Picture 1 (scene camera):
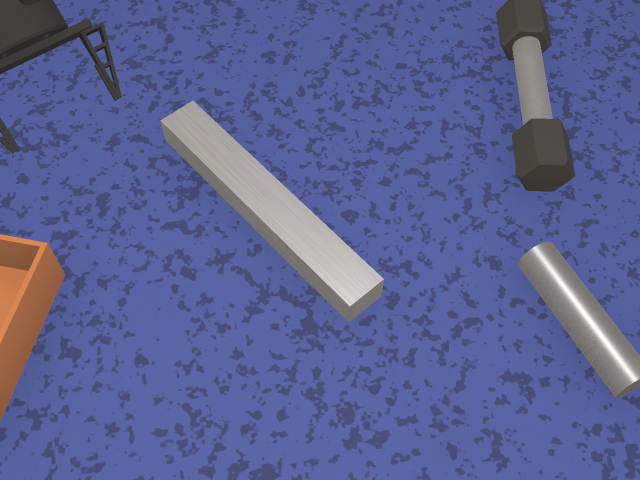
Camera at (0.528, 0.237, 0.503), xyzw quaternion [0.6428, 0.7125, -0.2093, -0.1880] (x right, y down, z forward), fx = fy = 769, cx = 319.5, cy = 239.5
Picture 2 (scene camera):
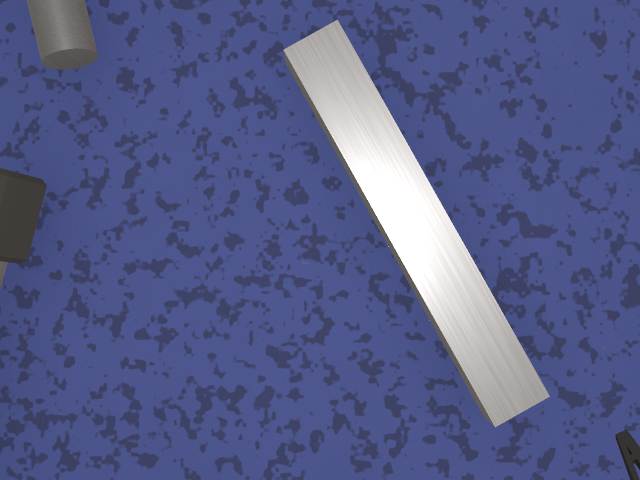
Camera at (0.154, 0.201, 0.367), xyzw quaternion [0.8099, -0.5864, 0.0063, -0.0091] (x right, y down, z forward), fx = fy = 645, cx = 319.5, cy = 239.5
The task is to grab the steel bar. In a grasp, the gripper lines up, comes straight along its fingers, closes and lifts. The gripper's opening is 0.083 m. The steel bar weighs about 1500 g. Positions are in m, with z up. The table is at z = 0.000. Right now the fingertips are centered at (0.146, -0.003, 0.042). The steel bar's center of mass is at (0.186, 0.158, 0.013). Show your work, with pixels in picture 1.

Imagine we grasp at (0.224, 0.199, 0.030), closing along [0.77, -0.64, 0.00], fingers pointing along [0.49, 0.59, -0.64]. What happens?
Open fingertips: (270, 270) and (352, 204)
Their height above the table: 0.030 m
Way in: clear.
Between the pads: nothing. They close 0.004 m to the side of it.
Answer: The fingers miss it, and close on air.
